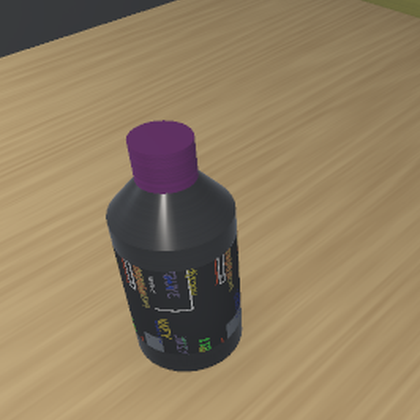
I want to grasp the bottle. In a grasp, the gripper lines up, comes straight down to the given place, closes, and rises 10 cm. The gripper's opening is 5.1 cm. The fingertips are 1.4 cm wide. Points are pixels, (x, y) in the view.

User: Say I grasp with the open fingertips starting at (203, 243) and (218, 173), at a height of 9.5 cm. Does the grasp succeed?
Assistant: No.
